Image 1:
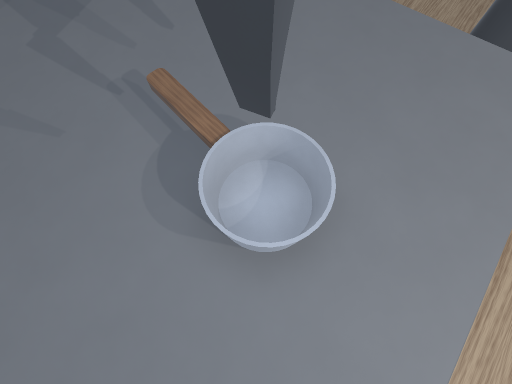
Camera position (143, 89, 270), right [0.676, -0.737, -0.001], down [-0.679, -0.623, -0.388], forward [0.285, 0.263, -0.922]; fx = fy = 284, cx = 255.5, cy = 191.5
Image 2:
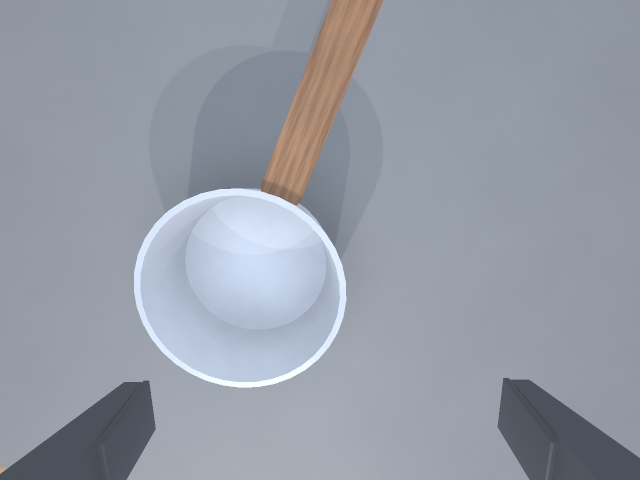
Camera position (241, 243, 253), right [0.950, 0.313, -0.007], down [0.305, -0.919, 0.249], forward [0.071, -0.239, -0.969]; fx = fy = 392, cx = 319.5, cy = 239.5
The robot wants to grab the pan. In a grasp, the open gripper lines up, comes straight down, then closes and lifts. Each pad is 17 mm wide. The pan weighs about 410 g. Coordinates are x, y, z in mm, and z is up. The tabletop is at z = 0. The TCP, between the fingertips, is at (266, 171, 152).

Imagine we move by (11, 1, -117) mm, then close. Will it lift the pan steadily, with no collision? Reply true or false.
true
